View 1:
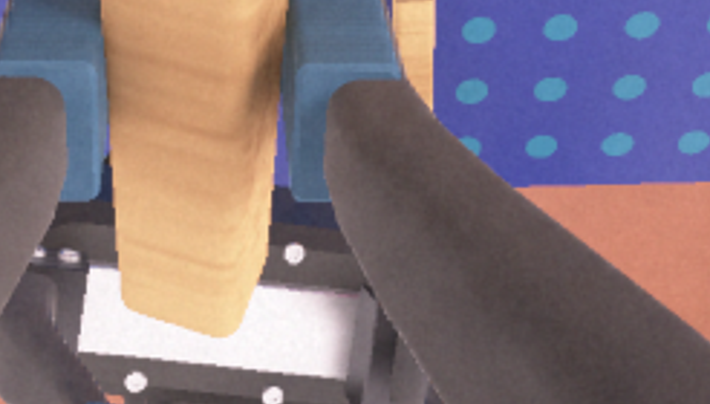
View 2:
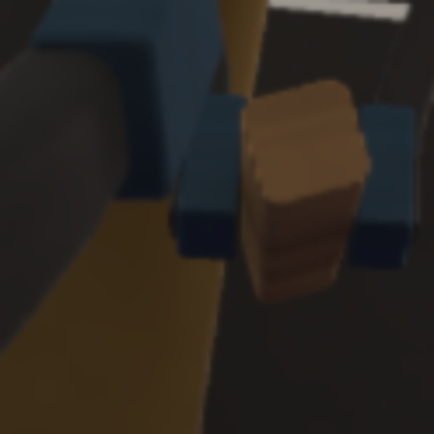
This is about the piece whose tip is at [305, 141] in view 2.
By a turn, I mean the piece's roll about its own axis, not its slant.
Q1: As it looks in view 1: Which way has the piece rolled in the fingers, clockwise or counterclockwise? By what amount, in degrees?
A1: 19.2° clockwise

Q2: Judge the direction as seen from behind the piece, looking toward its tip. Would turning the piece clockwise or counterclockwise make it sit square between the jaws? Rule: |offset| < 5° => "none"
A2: counterclockwise

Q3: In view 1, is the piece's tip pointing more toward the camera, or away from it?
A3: away

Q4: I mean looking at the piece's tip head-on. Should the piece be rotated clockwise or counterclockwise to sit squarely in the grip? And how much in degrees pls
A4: 19.2° clockwise
